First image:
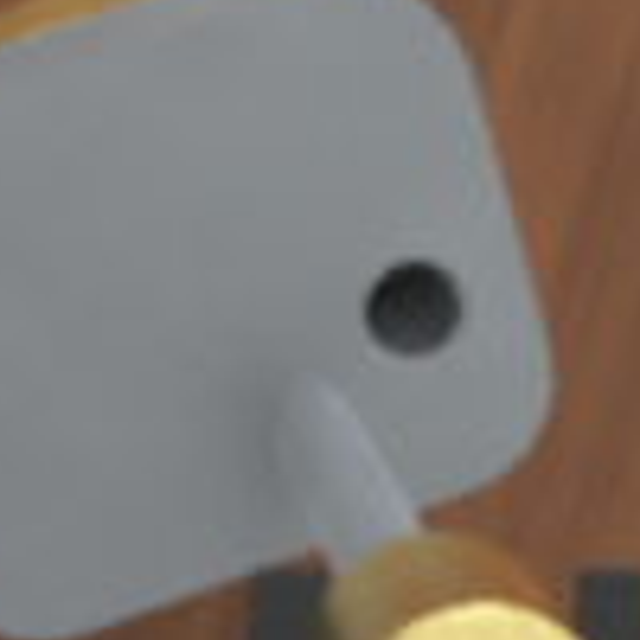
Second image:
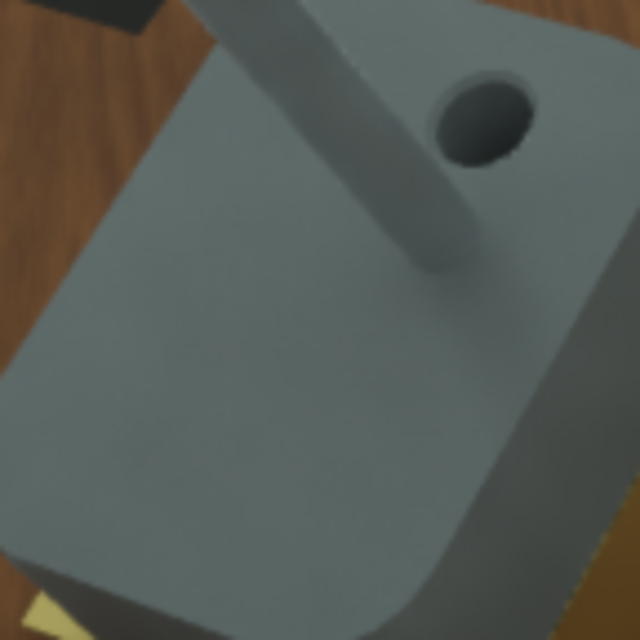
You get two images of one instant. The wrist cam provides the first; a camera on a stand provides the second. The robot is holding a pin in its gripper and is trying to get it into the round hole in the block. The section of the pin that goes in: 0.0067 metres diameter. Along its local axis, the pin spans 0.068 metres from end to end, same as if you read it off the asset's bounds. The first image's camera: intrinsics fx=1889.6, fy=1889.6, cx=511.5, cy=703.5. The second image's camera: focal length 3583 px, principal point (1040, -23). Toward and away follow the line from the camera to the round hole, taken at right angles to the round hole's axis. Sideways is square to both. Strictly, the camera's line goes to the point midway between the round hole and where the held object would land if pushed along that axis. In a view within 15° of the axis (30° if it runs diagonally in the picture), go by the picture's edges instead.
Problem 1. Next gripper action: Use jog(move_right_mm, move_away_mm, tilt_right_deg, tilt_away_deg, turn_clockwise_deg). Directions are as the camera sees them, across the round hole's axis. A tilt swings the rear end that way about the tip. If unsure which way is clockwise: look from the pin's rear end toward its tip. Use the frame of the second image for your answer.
jog(8.0, 9.7, 2, -4, 0)
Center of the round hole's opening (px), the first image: (414, 312)
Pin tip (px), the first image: (306, 412)
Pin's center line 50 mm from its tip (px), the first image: (413, 617)
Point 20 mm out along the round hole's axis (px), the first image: (468, 388)
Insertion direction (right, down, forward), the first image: [-0.25, -0.47, 0.85]
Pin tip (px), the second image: (443, 237)
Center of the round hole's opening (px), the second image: (481, 119)
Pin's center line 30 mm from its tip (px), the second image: (261, 21)
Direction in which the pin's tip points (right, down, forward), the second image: [0.32, 0.59, 0.74]
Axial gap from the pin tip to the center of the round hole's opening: 2.1 mm
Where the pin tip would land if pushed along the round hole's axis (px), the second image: (453, 250)
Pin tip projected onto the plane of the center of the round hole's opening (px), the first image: (302, 403)
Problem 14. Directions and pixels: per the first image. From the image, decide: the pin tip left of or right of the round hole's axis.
Left
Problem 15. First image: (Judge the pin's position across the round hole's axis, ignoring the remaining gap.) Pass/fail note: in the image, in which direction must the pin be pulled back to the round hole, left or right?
Right
